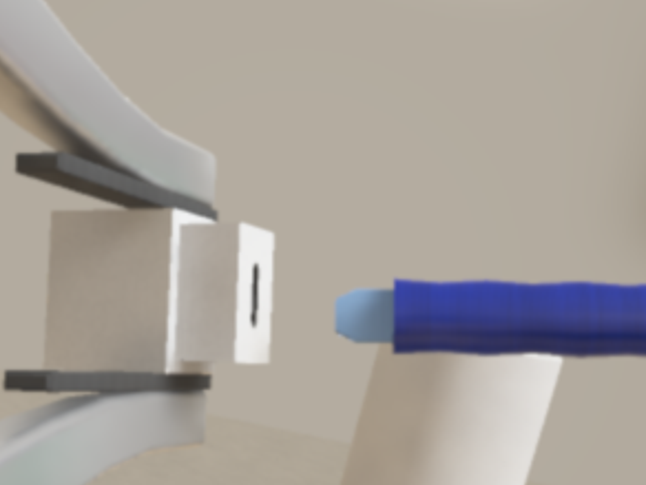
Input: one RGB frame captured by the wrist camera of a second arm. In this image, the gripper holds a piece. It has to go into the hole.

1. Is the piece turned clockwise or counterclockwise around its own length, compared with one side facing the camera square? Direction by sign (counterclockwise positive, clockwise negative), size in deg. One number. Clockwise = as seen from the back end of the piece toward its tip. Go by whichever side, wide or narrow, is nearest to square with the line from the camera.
-16
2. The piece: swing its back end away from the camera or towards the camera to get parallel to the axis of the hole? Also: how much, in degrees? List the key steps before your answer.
If it were straight, the piece would be seen about 72° from end-on
It's seen about 87° from end-on
Its back end leans 87 - 72 = 15° away from the camera, so its tip points towards the camera
Final answer: 15° towards
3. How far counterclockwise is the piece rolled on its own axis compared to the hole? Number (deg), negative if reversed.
-13
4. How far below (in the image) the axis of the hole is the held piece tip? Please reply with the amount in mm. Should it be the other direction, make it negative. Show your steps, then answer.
Tip at [335, 315], hole at [255, 295]
Gap along the axis ≈ 9.6 mm
Pushed straight in, it lands at [257, 314]
Its miss has a component of 18.8 px down in the image
Scale that way ≈ 8.52 px/mm
Offset = 18.8 / 8.52 = 2.2 mm
Final answer: 2.2
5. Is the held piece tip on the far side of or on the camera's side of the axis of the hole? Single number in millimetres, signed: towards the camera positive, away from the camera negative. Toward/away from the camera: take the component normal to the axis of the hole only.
-0.9
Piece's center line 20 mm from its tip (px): [511, 318]
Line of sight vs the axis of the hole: 68°
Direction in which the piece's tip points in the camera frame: [-1.00, -0.01, 0.08]
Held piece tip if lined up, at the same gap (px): [333, 296]
